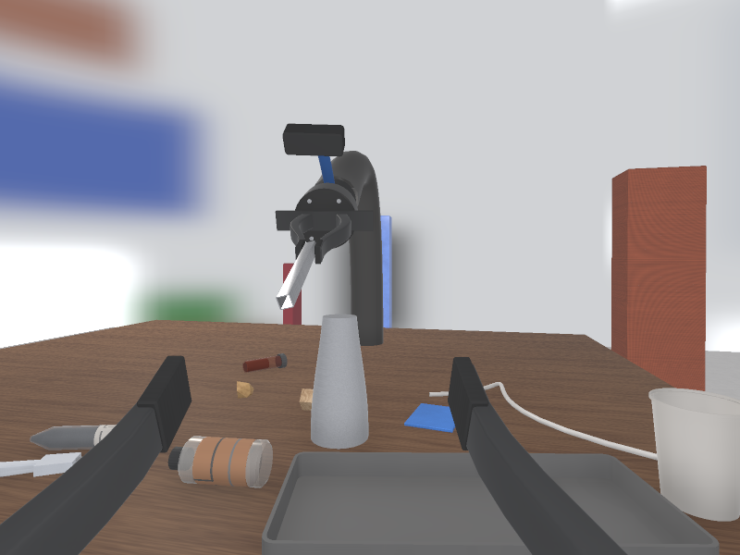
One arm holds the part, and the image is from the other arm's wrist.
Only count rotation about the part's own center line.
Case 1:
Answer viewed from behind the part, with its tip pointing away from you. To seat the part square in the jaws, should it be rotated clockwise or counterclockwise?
counterclockwise

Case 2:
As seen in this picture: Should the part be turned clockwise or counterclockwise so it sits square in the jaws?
clockwise
